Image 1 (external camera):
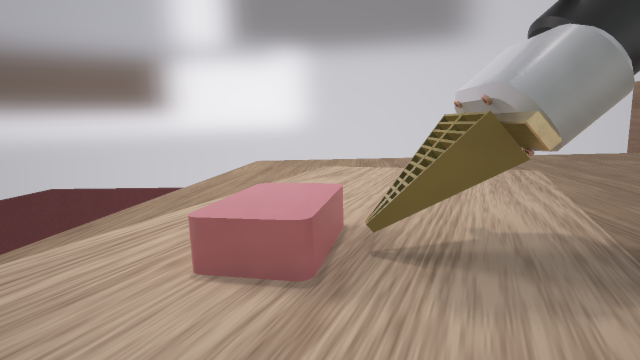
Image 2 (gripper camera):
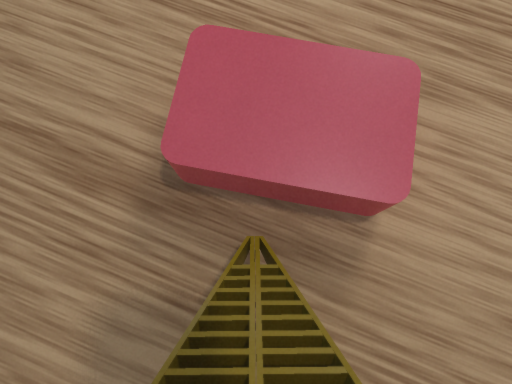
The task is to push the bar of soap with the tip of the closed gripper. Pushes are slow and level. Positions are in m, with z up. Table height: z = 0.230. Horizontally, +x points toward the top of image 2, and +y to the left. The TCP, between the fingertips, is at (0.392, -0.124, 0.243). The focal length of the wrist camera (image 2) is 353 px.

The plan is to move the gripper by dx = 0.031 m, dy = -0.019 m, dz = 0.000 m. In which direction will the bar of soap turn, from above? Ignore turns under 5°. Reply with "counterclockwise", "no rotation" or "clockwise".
counterclockwise
